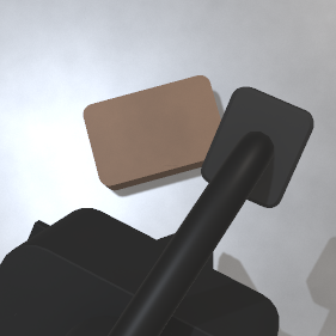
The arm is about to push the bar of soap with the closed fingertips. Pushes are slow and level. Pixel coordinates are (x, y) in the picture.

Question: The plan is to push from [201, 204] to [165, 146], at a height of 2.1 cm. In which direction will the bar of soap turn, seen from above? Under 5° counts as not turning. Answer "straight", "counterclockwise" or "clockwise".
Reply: straight
